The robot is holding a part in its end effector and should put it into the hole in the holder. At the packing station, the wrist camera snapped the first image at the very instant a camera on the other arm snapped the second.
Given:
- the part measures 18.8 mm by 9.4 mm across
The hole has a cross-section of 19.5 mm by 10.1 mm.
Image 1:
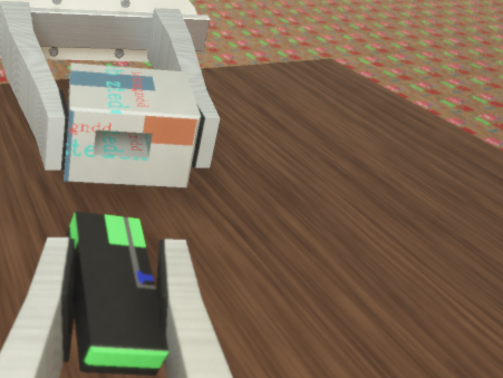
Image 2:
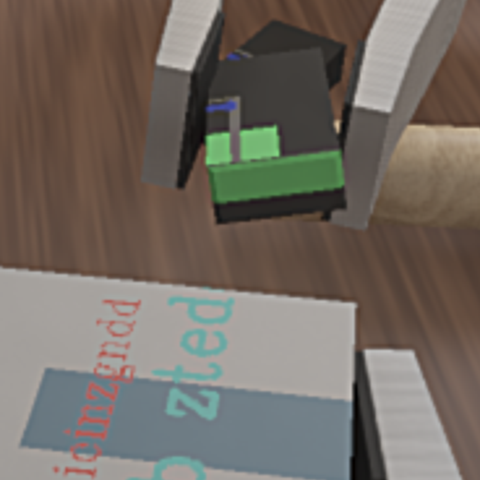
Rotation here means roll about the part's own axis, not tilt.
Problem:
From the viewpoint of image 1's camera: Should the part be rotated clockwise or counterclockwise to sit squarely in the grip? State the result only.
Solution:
Counterclockwise
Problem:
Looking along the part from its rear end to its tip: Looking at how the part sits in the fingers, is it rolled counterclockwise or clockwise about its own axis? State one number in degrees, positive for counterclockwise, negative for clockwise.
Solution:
-17
